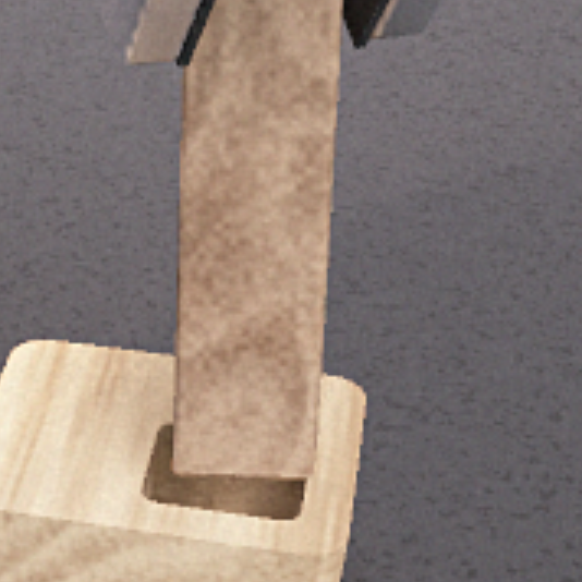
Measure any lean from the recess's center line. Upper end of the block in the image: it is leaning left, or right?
left
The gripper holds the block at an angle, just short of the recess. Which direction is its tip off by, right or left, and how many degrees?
Right, 6 degrees
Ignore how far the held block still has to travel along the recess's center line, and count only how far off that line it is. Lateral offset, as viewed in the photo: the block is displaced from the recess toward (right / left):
Right
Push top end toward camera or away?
toward
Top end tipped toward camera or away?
away
